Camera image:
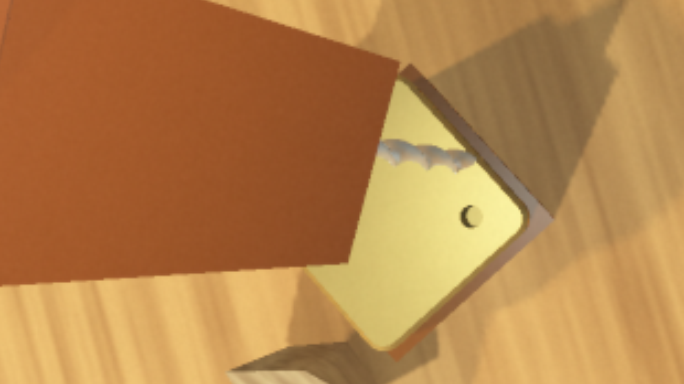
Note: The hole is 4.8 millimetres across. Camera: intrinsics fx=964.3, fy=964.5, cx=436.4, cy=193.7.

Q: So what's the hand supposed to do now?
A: Tilt the grasped cutter's tail end 20° to the right, pivoting on its leading end. Shift the grasped cutter 2.7 mm to the left and 9.4 mm toward the bottom of the picture. Then slide it straight in.
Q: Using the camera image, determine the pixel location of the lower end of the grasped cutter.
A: (465, 162)
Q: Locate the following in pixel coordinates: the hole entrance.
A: (471, 216)
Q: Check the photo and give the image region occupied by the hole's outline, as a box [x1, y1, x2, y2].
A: [459, 205, 482, 228]
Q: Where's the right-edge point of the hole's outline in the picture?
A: (482, 216)
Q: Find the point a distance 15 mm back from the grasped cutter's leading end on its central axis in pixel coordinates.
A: (424, 157)
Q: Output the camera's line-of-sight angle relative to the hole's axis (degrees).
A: 5°
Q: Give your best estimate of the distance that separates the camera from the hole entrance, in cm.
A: 20.0 cm
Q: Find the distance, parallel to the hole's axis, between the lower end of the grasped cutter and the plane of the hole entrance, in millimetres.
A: Unclear when looking along the axis: roughly 36 to 57 mm. A side view would settle it.
